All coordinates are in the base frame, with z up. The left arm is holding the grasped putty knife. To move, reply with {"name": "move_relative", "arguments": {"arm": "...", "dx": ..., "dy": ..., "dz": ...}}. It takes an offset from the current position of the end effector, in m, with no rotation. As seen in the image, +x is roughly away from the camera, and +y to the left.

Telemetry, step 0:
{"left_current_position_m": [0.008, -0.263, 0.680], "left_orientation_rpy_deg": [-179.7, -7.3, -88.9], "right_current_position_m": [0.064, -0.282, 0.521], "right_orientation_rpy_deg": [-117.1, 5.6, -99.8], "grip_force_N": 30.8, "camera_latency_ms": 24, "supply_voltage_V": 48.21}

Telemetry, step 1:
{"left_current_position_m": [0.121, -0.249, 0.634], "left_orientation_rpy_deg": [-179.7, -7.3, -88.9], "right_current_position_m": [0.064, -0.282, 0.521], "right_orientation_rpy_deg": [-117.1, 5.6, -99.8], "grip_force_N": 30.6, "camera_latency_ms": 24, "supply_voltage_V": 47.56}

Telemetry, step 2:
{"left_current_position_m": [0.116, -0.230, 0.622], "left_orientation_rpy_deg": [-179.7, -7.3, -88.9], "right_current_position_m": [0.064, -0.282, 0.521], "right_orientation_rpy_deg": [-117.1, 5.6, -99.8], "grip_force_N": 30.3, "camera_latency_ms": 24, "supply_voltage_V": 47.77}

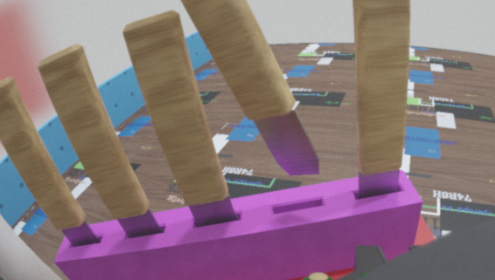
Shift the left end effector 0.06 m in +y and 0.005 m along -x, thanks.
{"name": "move_relative", "arguments": {"arm": "left", "dx": -0.005, "dy": 0.060, "dz": 0.000}}

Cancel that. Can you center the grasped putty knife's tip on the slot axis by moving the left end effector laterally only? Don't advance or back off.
{"name": "move_relative", "arguments": {"arm": "left", "dx": 0.000, "dy": 0.005, "dz": 0.000}}
